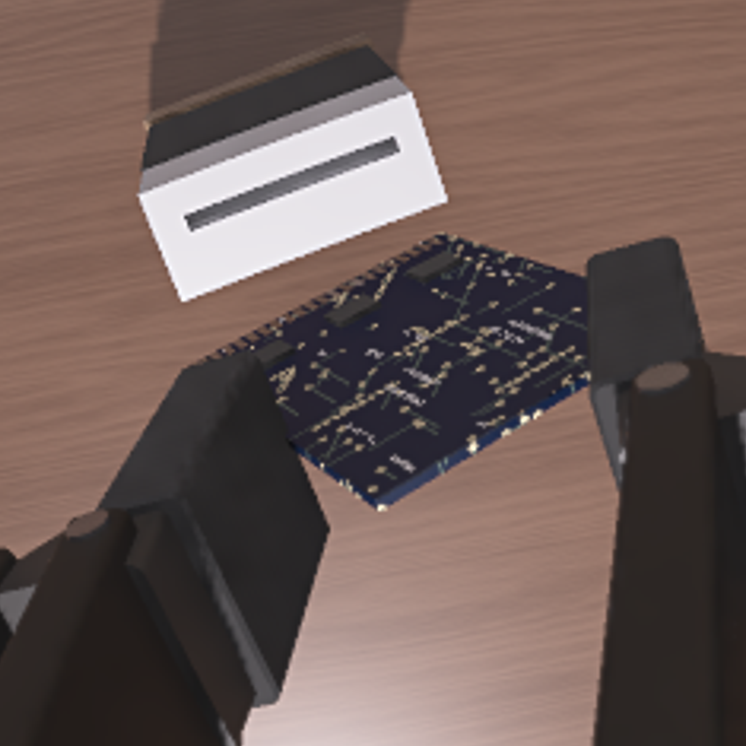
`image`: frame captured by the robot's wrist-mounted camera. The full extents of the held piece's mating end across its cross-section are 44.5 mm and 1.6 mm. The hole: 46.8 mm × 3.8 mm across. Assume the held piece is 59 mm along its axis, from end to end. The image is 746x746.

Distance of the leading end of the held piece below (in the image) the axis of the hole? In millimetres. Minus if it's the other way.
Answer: -0.9

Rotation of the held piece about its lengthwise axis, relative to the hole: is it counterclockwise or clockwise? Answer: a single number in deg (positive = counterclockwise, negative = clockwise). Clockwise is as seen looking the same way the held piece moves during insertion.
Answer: 0

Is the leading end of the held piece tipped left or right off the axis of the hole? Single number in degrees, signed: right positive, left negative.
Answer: -20

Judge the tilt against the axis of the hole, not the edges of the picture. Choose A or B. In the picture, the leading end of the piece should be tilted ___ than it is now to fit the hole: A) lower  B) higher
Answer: B

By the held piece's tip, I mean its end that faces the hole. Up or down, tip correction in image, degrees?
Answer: Up 4°
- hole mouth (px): (292, 183)
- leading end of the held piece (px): (319, 300)
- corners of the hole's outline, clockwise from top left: (183, 215), (395, 135), (400, 152), (190, 232)
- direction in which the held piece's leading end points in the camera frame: [-0.58, -0.25, 0.78]
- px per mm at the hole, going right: 4.8
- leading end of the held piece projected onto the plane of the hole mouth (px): (284, 179)
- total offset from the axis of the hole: 1.7 mm
